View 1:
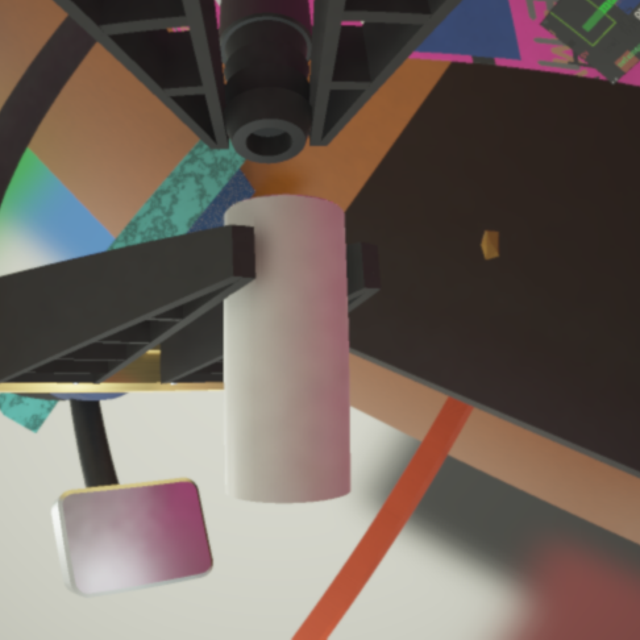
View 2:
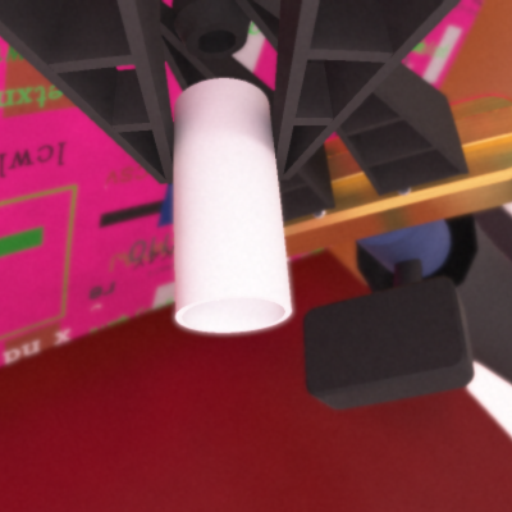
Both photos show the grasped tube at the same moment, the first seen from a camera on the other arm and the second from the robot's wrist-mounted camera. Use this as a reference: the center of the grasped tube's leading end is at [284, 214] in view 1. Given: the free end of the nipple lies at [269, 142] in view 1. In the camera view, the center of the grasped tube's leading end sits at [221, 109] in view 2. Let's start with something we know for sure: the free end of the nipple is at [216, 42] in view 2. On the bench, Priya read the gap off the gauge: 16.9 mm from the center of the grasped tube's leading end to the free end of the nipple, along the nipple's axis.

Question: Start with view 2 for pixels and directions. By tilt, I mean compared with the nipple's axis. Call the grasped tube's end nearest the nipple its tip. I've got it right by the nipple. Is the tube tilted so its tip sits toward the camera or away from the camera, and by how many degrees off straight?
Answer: Tip away from the camera, 11°

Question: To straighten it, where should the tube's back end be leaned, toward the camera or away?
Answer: It should be leaned away from the camera.

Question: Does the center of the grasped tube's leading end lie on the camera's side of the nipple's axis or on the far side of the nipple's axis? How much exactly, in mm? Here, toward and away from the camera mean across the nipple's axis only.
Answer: Far side, 2.0 mm

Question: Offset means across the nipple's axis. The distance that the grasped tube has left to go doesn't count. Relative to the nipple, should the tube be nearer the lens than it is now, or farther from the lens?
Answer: Nearer
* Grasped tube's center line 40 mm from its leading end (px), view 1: [287, 450]
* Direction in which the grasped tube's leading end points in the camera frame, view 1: [-0.01, -0.99, 0.14]
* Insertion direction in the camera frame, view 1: [-0.03, -0.94, 0.35]
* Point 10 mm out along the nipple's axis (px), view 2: [222, 77]
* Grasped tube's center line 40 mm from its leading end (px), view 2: [231, 280]
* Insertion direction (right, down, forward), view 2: [-0.15, -0.98, 0.10]
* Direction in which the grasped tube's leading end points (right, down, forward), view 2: [-0.06, -0.95, 0.29]
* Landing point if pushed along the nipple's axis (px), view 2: [211, 48]
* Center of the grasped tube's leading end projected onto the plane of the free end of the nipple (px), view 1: [280, 138]
